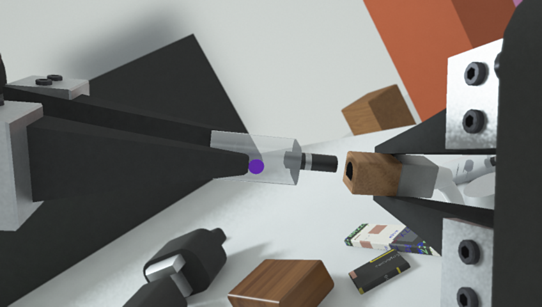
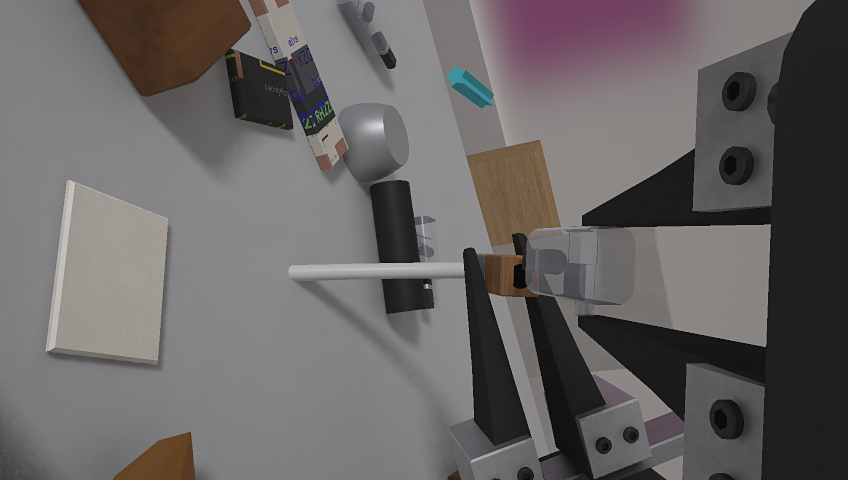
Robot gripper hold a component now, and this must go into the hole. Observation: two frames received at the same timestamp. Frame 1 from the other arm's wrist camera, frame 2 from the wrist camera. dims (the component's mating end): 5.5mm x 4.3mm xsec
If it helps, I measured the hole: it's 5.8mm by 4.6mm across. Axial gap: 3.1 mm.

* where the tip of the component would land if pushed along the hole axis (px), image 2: (523, 259)
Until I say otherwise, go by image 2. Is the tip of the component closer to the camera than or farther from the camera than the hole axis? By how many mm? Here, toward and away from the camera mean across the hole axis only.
0.1 mm farther
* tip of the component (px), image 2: (528, 260)
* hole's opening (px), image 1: (349, 172)
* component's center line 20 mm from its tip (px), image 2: (566, 262)
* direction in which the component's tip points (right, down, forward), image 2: [-0.25, 0.00, 0.97]
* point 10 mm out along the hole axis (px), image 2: (536, 278)
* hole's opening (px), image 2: (520, 276)
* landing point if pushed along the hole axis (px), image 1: (345, 165)
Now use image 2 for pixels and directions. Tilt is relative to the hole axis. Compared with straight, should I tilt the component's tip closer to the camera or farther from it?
Farther from the camera.
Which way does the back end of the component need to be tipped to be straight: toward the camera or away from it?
The back end needs to be tipped toward the camera.
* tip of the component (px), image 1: (335, 164)
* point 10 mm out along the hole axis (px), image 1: (315, 170)
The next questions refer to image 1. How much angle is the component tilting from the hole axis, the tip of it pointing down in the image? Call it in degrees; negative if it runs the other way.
+1.6
